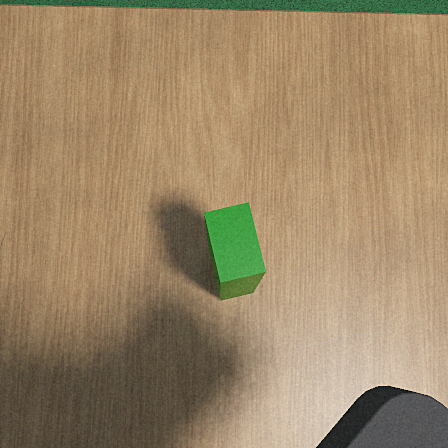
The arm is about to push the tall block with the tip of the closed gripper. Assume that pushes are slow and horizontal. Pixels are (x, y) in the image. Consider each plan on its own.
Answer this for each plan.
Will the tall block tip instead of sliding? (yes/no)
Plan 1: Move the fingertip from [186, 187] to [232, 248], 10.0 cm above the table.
yes
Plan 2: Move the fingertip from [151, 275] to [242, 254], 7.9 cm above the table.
yes
